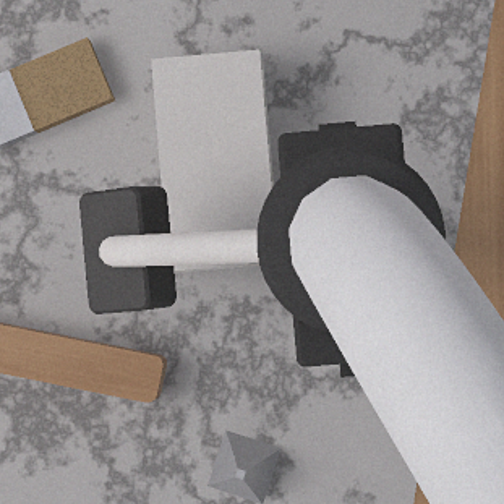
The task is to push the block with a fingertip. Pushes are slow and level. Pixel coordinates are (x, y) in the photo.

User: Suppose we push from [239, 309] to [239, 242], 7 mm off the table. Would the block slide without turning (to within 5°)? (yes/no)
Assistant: yes
